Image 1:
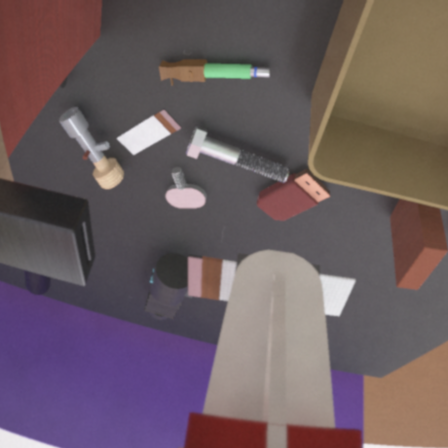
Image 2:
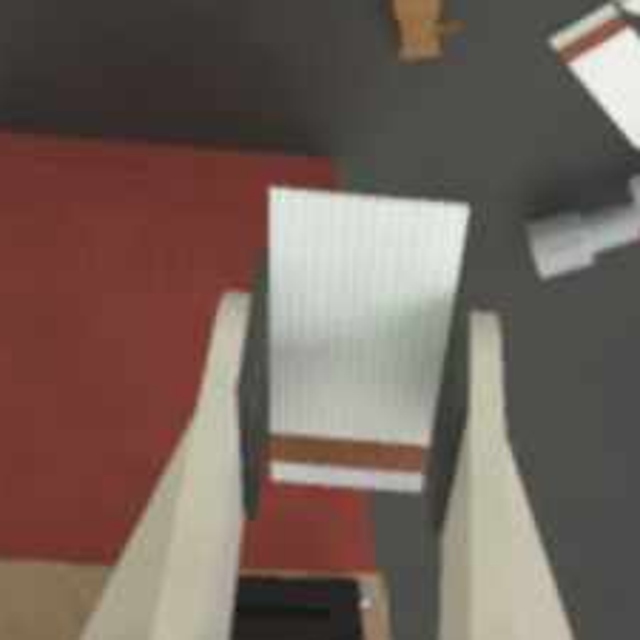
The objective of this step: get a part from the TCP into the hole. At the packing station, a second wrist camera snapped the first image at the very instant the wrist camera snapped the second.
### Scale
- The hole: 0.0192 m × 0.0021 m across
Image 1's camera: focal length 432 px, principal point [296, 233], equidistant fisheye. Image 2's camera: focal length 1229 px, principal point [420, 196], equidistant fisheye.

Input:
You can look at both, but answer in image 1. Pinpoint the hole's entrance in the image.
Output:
[86, 245]
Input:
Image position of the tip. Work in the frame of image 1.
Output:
[188, 275]
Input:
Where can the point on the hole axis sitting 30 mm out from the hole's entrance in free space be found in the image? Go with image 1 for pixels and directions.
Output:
[185, 269]
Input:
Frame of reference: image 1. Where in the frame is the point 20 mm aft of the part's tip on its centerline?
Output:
[254, 285]
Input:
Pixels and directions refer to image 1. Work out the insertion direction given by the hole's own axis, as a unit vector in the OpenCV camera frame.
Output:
[-0.95, -0.22, -0.20]
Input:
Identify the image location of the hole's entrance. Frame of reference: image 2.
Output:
[261, 609]
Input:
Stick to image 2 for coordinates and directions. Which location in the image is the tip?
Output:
[346, 482]
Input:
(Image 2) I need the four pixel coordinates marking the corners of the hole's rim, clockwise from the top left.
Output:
[193, 601], [328, 604], [329, 617], [193, 614]
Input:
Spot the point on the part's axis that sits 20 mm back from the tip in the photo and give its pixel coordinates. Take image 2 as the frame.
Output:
[354, 385]
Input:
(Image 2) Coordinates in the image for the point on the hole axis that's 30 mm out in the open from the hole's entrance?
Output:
[288, 501]
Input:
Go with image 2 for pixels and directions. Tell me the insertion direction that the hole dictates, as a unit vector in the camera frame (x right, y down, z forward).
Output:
[-0.21, 0.71, 0.68]
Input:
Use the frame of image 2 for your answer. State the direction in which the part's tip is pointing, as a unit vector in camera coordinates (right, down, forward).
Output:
[-0.09, 0.71, 0.70]
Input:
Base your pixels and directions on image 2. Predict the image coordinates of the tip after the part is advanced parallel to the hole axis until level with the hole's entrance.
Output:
[311, 595]
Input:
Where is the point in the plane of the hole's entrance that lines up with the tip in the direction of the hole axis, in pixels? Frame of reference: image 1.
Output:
[90, 252]
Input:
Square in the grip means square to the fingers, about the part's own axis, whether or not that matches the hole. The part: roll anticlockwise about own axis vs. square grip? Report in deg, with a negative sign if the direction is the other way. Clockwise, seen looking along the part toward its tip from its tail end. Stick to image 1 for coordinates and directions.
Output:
0
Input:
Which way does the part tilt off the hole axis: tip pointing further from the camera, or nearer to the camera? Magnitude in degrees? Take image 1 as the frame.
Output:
6° further
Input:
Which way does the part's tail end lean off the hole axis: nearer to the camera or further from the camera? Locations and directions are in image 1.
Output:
nearer
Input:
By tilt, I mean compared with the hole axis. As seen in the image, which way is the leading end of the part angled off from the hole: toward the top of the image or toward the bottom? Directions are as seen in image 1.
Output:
bottom
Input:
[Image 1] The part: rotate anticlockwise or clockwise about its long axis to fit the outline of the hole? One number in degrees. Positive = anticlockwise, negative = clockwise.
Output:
8
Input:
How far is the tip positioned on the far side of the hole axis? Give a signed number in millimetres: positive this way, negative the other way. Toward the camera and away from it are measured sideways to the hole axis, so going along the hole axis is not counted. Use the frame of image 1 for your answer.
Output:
7.4
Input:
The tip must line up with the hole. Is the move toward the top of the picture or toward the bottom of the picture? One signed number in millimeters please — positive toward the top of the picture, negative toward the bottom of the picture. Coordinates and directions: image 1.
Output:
1.5
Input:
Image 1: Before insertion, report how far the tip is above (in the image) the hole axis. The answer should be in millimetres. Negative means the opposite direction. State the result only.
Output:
-1.5
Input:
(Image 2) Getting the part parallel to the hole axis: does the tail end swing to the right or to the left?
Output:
right
